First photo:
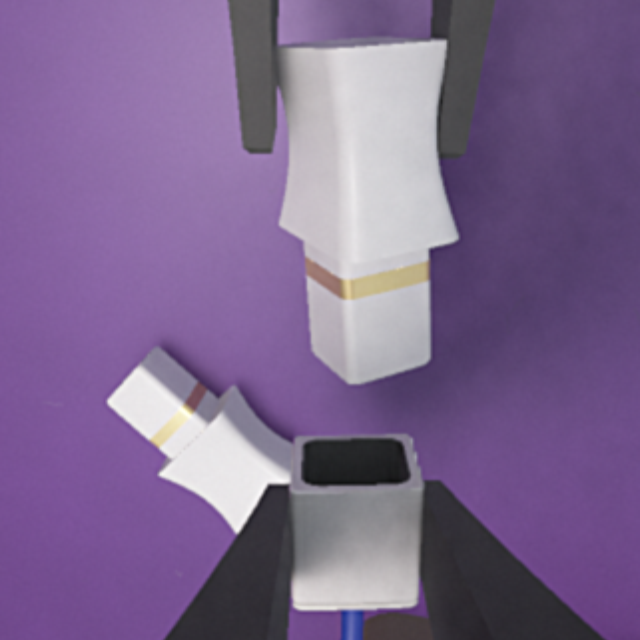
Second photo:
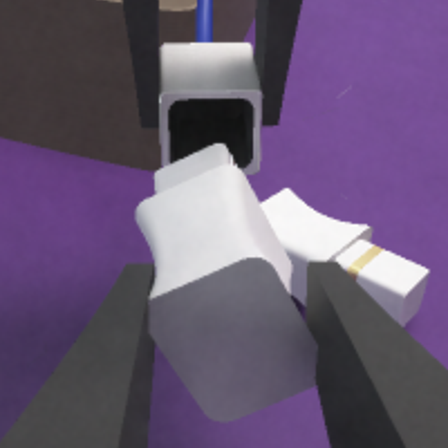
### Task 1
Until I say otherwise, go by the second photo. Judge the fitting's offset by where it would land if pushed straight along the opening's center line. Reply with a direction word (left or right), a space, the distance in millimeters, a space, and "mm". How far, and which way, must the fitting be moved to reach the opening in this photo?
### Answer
right 2.8 mm
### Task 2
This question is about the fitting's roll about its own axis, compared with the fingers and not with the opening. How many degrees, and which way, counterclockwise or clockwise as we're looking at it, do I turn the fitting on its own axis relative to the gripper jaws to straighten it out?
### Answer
25 degrees clockwise
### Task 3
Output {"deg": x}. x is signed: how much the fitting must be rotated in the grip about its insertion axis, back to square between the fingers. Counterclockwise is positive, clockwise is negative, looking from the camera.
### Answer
{"deg": -25}
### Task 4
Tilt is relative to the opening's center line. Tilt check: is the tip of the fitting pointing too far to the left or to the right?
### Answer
left
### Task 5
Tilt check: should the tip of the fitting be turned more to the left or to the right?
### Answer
right
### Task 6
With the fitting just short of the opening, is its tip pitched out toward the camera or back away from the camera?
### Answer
Back away from the camera
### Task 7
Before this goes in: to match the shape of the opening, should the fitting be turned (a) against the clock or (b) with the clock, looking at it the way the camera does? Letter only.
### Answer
b
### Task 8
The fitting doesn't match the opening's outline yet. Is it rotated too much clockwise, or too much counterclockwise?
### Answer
It's rotated too much counterclockwise.
